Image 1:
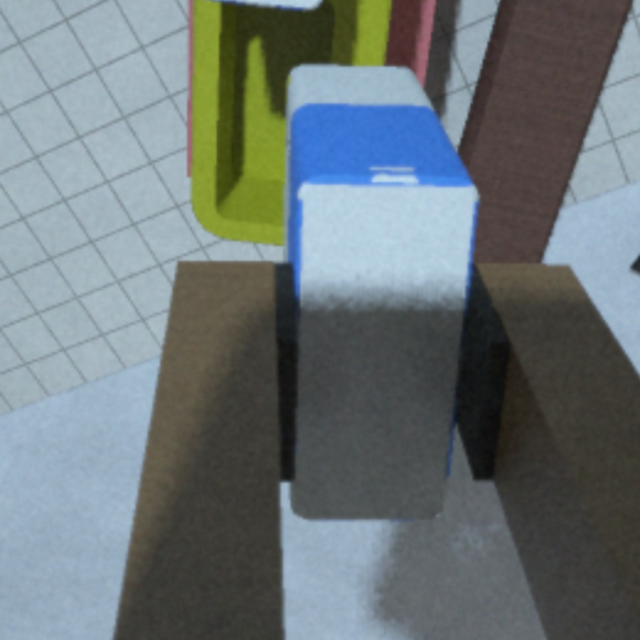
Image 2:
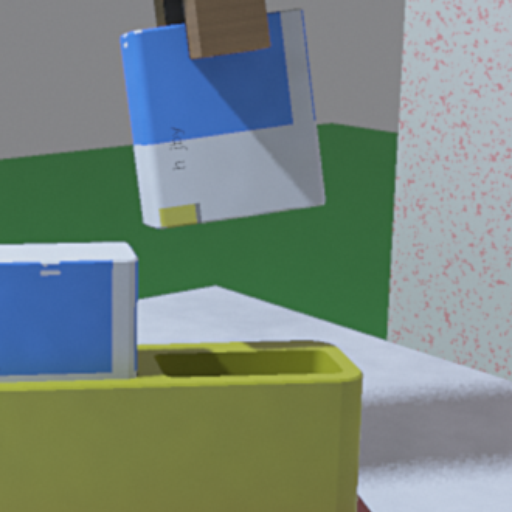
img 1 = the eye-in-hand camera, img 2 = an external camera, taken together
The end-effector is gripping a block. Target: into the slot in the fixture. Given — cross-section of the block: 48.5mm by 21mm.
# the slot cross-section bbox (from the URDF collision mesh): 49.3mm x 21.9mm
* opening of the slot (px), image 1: (271, 115)
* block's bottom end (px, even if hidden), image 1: (346, 208)
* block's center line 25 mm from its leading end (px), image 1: (358, 268)
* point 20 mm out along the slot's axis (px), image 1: (257, 156)
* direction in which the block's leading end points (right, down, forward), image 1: [-0.05, -0.45, 0.89]
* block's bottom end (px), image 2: (233, 214)
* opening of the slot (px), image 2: (246, 363)
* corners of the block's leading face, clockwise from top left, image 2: (144, 224), (303, 200), (325, 204), (158, 229)
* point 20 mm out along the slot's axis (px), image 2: (248, 293)
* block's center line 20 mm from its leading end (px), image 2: (224, 144)
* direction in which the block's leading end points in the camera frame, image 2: [0.14, 0.99, 0.10]
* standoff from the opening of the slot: 38 mm
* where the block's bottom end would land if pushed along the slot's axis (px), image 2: (229, 344)
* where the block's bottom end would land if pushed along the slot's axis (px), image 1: (359, 120)
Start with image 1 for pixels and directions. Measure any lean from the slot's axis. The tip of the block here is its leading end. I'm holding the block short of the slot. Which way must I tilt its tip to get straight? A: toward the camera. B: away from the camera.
A
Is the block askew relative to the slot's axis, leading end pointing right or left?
left
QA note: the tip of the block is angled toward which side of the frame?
Left
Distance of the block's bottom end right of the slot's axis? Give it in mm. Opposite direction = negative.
17
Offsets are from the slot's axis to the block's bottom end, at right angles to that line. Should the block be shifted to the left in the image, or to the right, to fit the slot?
It should be shifted to the left.
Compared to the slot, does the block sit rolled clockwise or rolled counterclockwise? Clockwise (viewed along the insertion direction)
counterclockwise
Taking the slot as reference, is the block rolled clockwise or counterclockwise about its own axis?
counterclockwise
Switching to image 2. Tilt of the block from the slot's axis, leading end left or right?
right
